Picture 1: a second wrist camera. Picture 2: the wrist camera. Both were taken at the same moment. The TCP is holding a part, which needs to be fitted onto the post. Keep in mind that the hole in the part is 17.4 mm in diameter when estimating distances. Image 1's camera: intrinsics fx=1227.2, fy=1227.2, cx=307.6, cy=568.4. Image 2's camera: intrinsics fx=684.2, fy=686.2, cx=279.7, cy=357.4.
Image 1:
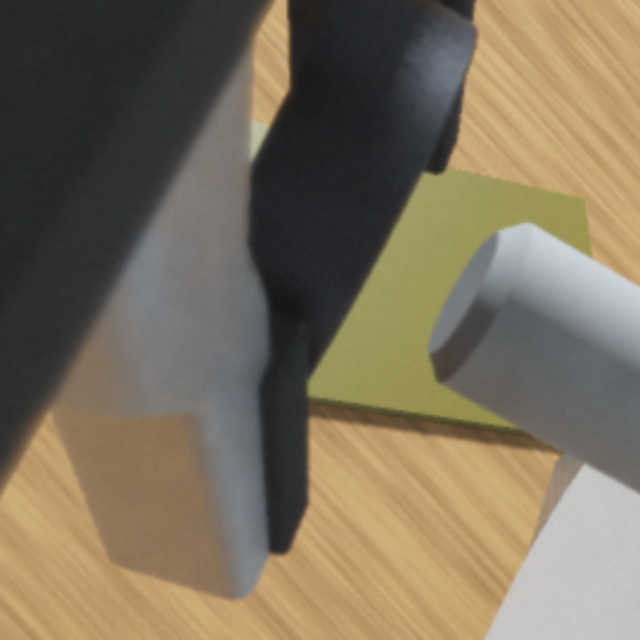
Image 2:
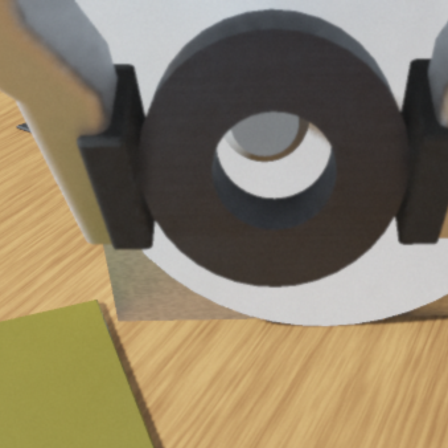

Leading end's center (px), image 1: (357, 249)
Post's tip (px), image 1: (462, 293)
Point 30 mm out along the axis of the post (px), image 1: (140, 109)
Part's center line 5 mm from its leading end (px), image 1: (303, 218)
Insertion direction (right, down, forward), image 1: [0.88, 0.45, 0.18]
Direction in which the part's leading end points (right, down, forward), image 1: [0.88, 0.44, 0.17]
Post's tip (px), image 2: (264, 122)
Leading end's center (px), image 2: (273, 144)
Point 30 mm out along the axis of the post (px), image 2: (263, 207)
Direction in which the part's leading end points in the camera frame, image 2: [-0.01, -0.63, 0.77]
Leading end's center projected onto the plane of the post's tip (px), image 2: (273, 122)
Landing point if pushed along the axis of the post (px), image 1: (458, 305)

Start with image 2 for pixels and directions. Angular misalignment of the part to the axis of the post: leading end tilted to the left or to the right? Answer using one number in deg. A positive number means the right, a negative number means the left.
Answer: 0

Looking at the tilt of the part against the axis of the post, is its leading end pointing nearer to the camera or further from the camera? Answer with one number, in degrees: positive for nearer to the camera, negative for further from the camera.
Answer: 0

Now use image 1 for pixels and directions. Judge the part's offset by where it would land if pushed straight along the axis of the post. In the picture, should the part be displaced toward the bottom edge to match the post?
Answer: No

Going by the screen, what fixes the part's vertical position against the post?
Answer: Bring it higher
